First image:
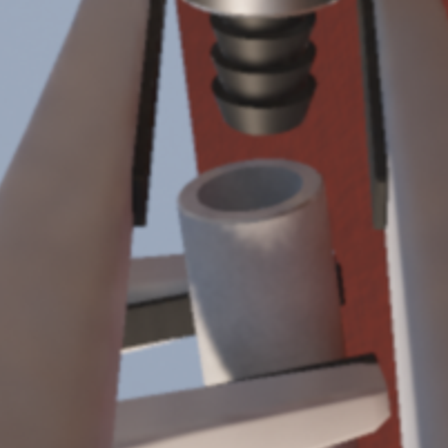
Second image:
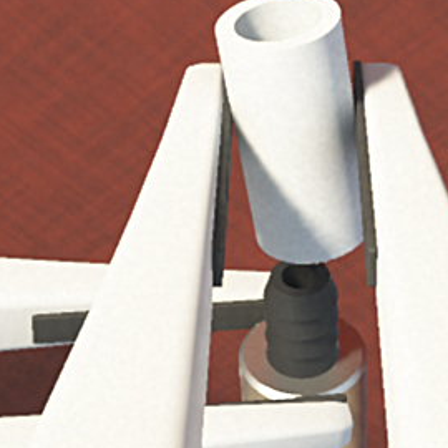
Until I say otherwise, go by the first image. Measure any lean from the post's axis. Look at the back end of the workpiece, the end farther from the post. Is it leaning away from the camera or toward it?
Toward it

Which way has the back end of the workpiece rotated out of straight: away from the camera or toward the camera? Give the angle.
Toward the camera, 6°

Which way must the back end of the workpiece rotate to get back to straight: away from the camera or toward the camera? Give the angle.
Away from the camera, 6°

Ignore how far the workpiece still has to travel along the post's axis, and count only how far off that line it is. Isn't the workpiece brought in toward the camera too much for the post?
No

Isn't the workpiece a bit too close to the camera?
No

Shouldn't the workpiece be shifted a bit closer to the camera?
Yes

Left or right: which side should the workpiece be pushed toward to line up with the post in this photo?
right

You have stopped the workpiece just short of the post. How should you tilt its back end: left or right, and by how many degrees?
Left, 7°
